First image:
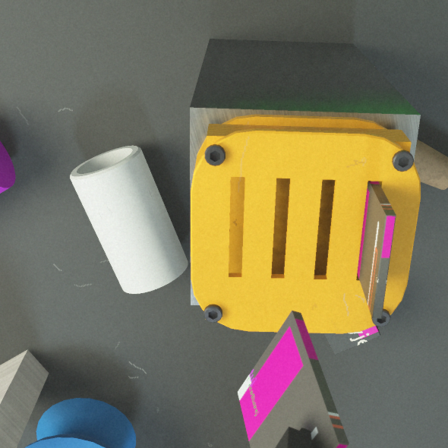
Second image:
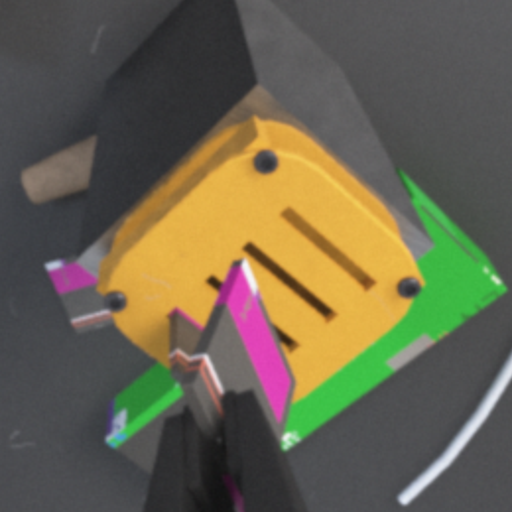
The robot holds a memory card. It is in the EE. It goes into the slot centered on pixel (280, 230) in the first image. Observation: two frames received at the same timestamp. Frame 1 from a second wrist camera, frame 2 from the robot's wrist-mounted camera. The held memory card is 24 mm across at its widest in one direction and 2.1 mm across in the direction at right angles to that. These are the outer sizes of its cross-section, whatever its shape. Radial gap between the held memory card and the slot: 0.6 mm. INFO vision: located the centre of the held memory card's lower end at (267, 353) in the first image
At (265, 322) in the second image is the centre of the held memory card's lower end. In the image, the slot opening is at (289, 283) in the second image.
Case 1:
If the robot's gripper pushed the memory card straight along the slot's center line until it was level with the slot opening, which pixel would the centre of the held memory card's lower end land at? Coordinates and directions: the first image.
(263, 284)
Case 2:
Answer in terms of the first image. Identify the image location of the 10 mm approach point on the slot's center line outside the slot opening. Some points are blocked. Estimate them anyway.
(282, 247)
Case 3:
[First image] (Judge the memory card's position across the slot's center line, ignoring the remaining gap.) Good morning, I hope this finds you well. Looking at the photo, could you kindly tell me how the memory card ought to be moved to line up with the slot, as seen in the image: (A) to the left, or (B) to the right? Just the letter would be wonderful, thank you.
B
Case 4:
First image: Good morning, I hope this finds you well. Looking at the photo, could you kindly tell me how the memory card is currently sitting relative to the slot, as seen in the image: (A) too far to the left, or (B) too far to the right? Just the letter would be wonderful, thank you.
A
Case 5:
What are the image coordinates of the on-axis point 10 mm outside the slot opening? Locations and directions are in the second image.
(295, 312)
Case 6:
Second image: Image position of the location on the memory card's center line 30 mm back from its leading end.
(224, 449)
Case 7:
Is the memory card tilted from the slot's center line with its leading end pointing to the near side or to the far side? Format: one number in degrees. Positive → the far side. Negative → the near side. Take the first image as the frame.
-14
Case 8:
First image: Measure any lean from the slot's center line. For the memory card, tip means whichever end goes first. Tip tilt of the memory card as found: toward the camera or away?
As found, the tip is tilted 14° toward the camera.
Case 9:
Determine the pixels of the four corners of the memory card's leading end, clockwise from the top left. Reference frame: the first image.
(291, 309), (300, 312), (246, 393), (237, 391)
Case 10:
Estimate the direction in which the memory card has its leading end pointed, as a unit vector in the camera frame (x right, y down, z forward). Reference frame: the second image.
[0.28, -0.44, 0.85]
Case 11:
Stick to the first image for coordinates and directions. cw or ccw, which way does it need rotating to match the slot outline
ccw
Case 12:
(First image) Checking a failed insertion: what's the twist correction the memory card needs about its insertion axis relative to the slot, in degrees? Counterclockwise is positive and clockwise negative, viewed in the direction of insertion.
24°
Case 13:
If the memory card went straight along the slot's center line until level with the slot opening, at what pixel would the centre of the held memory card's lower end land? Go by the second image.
(249, 229)
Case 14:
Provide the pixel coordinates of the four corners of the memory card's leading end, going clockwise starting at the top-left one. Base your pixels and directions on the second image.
(232, 260), (245, 257), (297, 381), (285, 383)
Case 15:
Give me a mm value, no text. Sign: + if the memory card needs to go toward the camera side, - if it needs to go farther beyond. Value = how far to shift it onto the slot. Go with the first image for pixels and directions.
13.8
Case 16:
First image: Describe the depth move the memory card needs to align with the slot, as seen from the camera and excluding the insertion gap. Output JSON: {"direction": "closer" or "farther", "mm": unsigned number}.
{"direction": "closer", "mm": 13.8}
